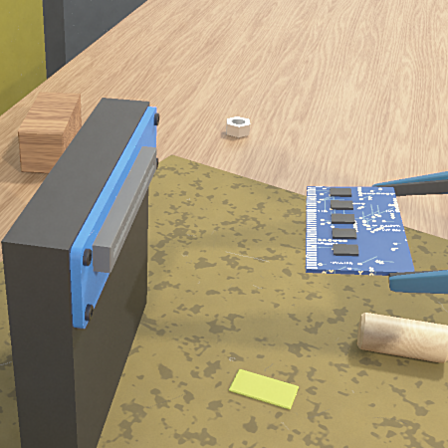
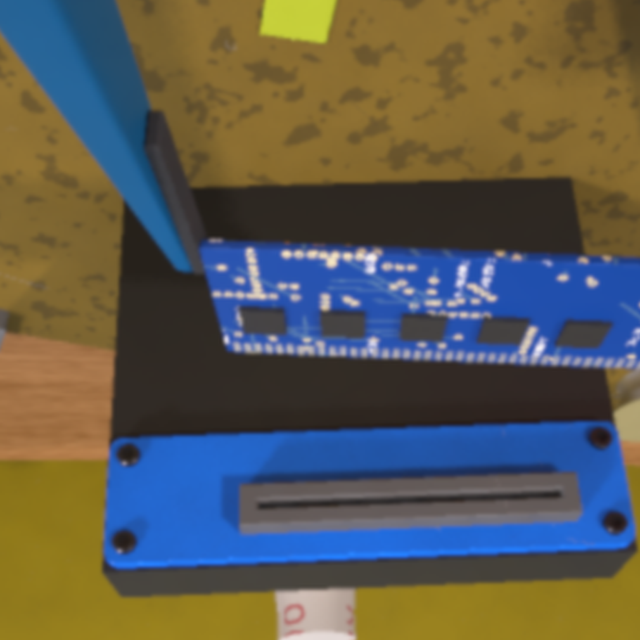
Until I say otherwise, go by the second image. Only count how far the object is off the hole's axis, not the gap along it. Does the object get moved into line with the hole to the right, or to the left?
right

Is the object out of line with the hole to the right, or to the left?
left

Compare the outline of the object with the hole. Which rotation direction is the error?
Clockwise

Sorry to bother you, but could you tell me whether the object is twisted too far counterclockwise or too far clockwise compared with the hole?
Clockwise

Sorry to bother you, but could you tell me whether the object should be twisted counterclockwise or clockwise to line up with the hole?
Counterclockwise

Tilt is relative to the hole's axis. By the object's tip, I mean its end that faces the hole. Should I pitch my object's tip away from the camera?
No.

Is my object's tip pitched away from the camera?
Yes.

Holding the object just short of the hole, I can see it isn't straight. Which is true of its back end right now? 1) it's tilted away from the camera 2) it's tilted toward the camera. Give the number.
2

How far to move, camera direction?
1.1 mm toward the camera.

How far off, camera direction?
1.1 mm too far from the camera.

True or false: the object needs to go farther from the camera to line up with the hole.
False
